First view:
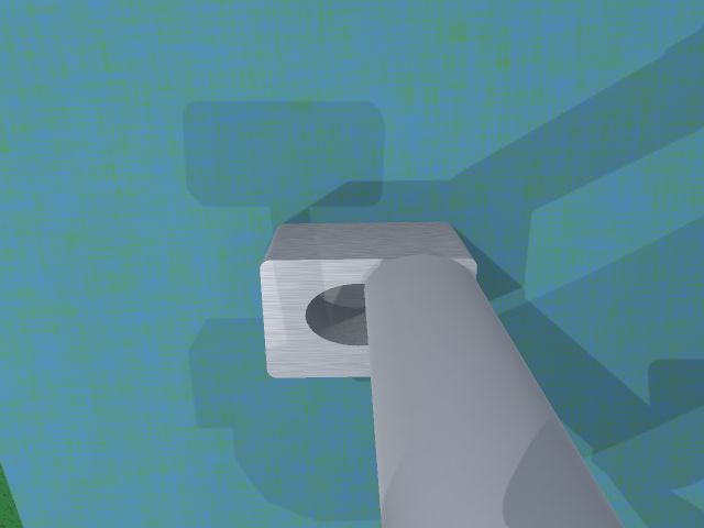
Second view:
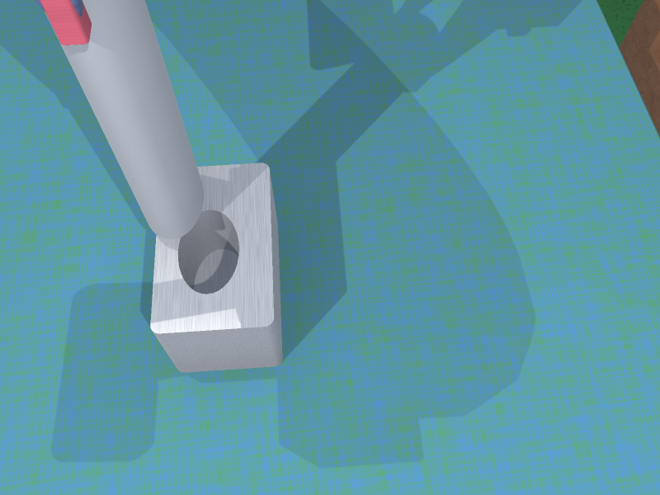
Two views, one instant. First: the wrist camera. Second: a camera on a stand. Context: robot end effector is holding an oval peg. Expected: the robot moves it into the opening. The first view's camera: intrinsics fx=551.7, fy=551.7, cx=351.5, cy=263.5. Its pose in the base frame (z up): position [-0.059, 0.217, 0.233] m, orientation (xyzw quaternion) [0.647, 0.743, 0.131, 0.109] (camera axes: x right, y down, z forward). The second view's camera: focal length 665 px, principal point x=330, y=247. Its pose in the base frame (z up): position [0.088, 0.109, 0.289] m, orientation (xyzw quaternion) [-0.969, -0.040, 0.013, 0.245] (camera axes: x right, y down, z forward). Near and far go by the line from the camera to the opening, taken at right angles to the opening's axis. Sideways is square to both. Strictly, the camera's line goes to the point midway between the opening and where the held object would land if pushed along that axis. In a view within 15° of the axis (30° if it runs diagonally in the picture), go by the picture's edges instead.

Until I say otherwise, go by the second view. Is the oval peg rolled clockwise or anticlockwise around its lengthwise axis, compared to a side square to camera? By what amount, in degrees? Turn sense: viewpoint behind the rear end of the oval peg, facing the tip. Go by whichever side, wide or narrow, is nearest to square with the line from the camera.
Clockwise, 20 deg
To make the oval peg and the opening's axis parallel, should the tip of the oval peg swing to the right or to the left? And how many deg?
0 deg
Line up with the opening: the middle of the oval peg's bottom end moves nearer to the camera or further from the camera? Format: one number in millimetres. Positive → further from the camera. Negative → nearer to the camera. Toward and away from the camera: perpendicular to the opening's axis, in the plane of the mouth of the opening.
-24.6
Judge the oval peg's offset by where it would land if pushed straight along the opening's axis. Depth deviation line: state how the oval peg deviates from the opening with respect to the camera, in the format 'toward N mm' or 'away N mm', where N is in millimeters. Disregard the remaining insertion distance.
away 24.6 mm
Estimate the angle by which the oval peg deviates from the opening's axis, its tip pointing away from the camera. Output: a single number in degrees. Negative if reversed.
0
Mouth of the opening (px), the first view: x=358, y=315
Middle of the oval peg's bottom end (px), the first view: x=420, y=288
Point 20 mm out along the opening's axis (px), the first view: x=359, y=340
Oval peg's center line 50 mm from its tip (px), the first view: x=443, y=360
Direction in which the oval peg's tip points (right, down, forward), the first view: [-0.01, -0.34, 0.94]
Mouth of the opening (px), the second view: x=208, y=250
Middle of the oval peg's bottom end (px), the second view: x=173, y=198
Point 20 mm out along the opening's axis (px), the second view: x=199, y=226
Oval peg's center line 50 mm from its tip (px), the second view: x=143, y=121
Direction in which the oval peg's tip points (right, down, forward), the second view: [0.01, 0.48, 0.88]
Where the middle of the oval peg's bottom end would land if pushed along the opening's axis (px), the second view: x=177, y=208
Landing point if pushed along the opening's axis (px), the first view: x=417, y=280
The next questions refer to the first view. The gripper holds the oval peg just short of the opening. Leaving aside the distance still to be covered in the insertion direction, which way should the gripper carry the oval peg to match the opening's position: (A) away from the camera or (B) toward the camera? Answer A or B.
A
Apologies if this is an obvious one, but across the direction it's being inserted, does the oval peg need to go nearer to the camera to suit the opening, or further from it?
further
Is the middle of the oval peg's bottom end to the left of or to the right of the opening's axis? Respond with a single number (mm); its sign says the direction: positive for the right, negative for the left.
23.3
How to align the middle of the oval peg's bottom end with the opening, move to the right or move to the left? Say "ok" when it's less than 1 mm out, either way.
Left
